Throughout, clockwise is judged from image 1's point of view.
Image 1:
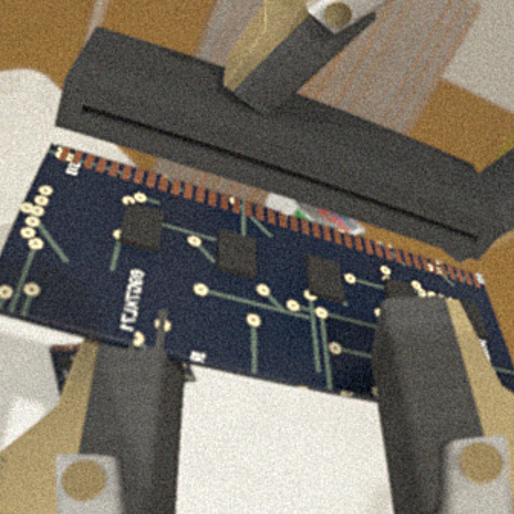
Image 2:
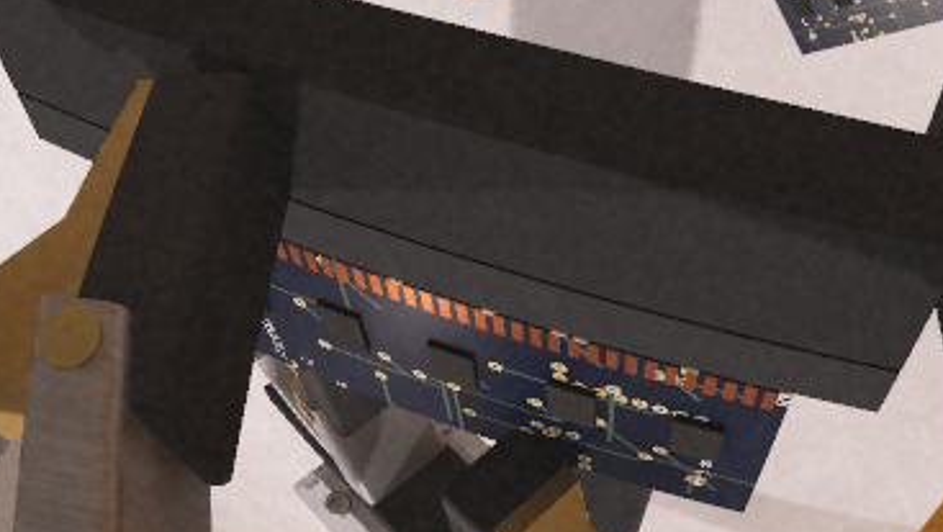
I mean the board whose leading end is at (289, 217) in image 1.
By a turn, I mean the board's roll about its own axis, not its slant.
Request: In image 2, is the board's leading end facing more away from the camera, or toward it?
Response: Toward
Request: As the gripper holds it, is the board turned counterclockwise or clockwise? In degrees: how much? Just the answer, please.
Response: 25° clockwise
